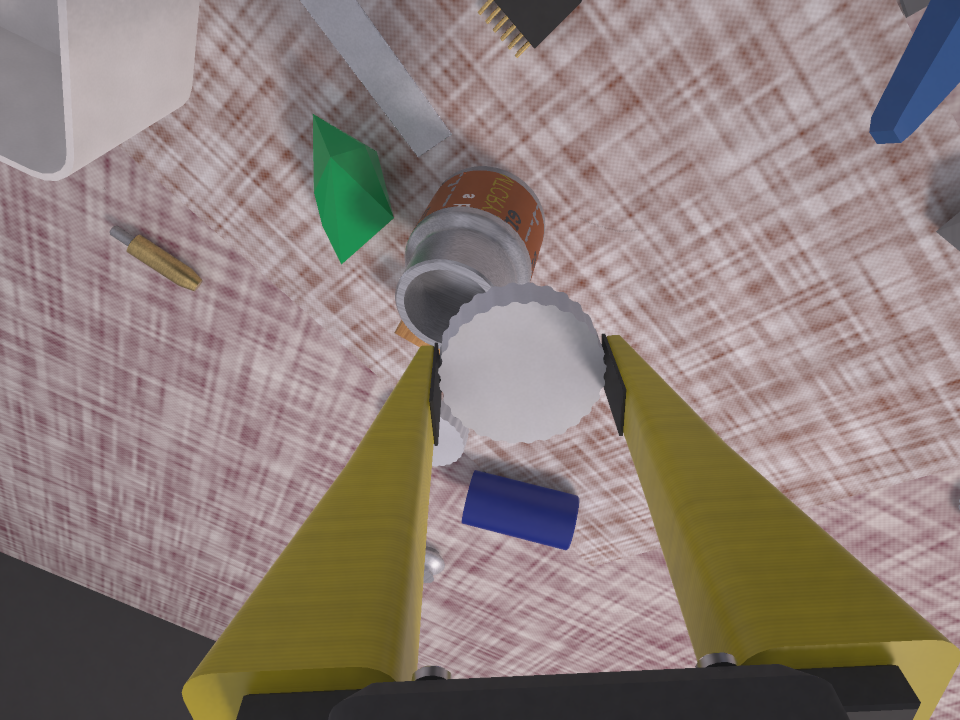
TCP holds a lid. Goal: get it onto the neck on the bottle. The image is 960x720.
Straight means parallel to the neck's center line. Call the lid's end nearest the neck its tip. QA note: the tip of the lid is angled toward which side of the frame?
Left

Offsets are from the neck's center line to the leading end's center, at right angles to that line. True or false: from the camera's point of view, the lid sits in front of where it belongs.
True

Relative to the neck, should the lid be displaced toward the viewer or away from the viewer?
Away from the viewer

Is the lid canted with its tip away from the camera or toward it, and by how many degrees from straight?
Tip away from the camera, 14°

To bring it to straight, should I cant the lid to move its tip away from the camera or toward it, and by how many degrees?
Tip toward the camera, 14°

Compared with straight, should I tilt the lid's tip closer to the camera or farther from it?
Closer to the camera.

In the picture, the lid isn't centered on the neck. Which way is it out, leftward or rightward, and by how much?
Rightward, 24.7 mm

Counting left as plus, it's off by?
-24.7 mm

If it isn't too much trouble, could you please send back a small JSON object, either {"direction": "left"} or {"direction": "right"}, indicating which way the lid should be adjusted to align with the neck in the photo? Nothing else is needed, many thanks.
{"direction": "left"}
